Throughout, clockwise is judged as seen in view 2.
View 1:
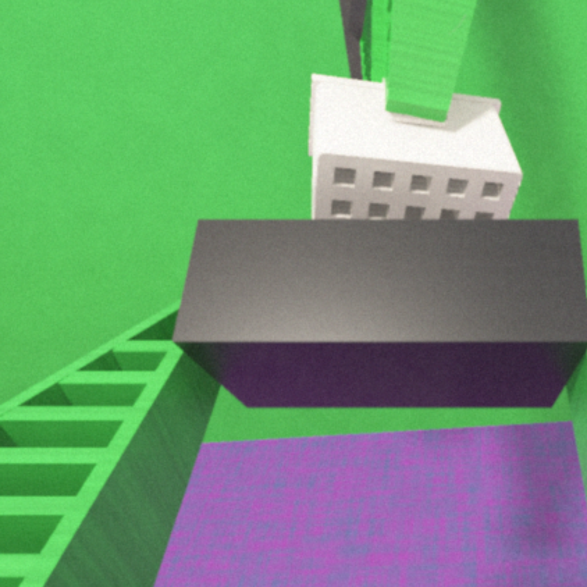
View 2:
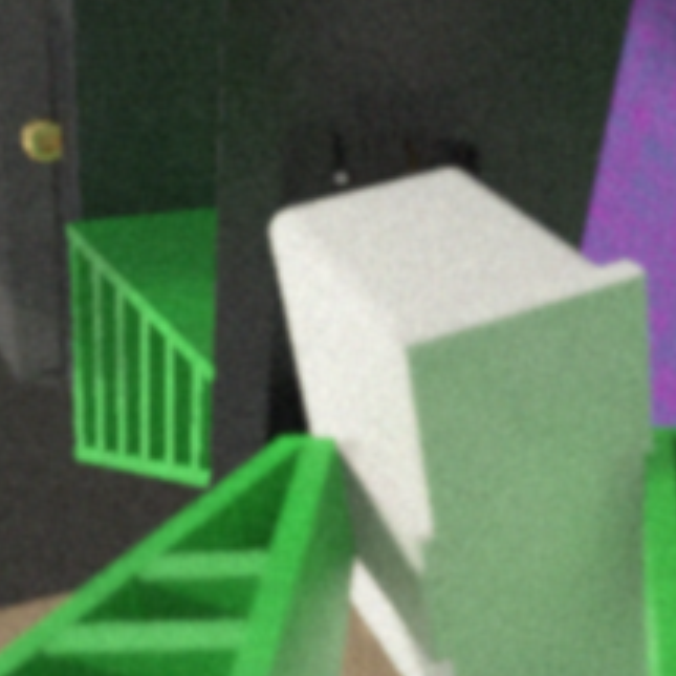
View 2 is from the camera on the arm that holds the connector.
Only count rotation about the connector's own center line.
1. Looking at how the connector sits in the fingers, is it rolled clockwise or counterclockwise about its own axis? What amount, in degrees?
counterclockwise, 2 deg
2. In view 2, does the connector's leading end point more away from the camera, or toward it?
away
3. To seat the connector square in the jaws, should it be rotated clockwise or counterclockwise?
clockwise
